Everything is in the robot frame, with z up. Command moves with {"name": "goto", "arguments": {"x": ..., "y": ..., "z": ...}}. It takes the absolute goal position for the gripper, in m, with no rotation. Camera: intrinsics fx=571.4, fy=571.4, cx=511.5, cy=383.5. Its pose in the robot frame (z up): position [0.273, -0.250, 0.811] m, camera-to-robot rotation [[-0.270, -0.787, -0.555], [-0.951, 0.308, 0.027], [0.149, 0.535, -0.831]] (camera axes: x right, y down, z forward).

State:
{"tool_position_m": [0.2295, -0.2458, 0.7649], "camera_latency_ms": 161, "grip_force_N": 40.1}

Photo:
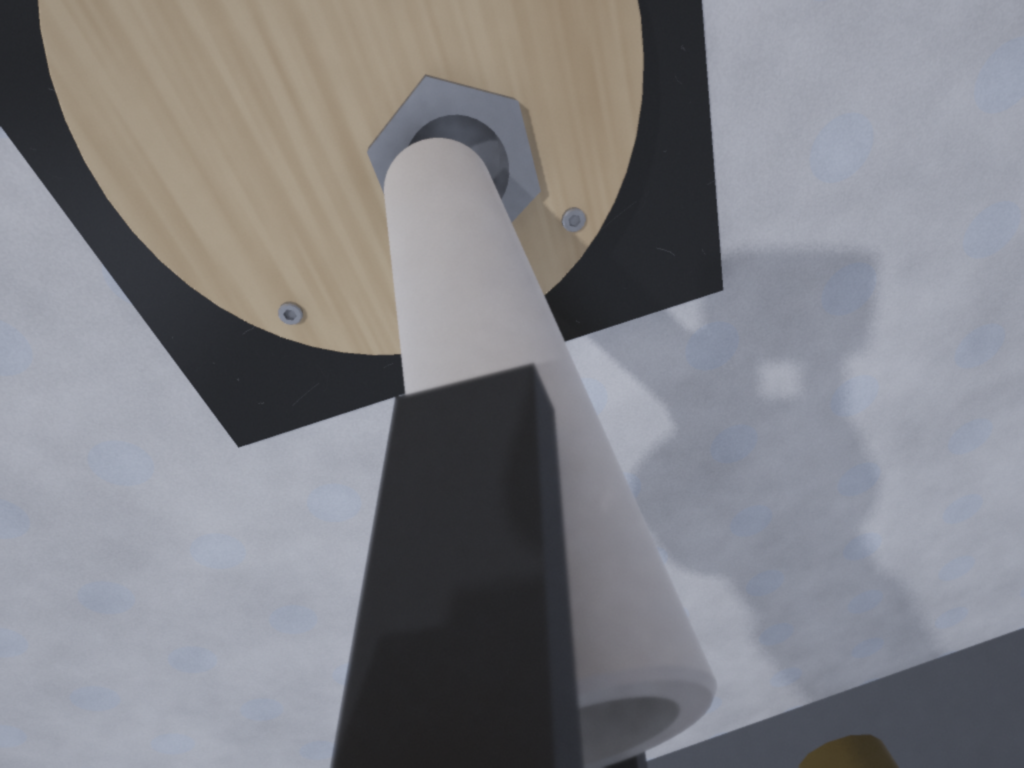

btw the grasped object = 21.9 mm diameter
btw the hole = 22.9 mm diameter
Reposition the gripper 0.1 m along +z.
{"name": "goto", "arguments": {"x": 0.2295, "y": -0.2458, "z": 0.8649}}
